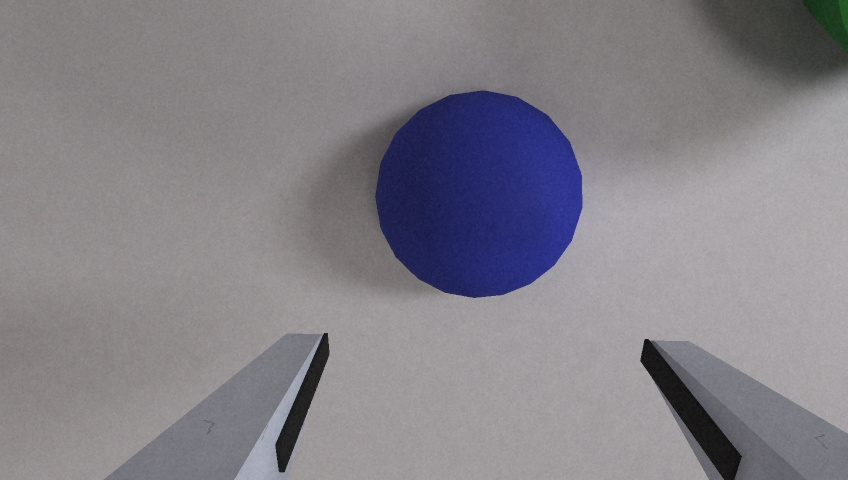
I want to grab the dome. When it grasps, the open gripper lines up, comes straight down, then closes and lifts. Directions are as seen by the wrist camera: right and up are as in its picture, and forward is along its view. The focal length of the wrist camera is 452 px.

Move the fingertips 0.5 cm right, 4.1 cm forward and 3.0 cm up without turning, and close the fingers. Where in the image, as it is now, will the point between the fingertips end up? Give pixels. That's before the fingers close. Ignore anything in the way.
(483, 208)

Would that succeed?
No.

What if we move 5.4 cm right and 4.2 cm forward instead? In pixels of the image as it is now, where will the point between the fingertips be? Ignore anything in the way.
(650, 312)

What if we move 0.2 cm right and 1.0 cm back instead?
(505, 360)
